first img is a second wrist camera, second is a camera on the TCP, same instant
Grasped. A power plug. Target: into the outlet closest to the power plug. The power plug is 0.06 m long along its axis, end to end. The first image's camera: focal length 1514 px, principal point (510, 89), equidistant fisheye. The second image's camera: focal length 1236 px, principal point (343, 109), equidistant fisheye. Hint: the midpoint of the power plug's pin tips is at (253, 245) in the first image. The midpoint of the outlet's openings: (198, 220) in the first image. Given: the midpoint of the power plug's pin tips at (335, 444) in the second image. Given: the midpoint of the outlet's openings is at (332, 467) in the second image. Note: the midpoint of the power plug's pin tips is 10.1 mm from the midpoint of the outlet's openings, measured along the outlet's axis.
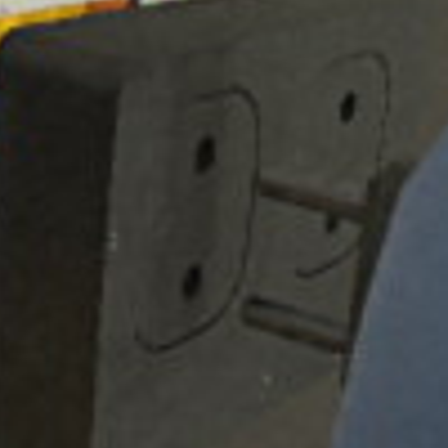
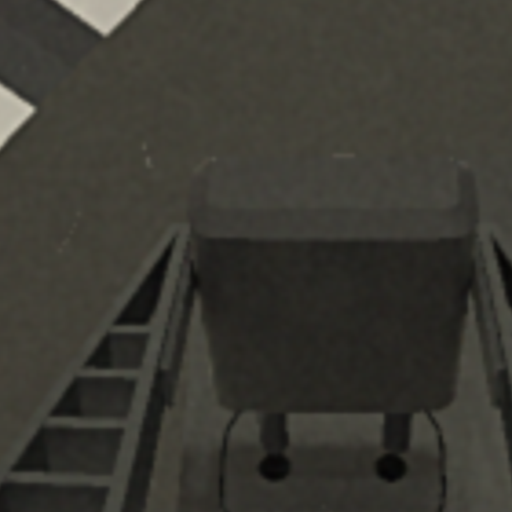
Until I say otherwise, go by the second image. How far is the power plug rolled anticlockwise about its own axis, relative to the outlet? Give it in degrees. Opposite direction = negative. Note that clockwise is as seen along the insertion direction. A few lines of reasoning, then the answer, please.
Across its tip, its midline runs from (261, 444) to (409, 444)
Matched to the outlet, that would run from (261, 444) to (409, 444)
So it's rolled about 0°
Answer: 0
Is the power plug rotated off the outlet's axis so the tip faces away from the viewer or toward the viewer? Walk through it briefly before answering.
If it were straight, the power plug would be seen about 30° from end-on
It's seen about 32° from end-on
Its back end leans 32 - 30 = 2° away from the viewer, so its tip points toward the viewer
Answer: toward
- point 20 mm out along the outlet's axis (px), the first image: (321, 259)
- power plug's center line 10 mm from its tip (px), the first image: (318, 264)
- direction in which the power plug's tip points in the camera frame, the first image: [-0.93, -0.22, 0.31]
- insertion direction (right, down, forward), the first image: [-0.91, -0.23, 0.34]
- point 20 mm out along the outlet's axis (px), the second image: (332, 405)
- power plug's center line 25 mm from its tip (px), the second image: (334, 352)
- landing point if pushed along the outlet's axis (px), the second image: (335, 474)
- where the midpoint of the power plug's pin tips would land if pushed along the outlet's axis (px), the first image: (192, 225)
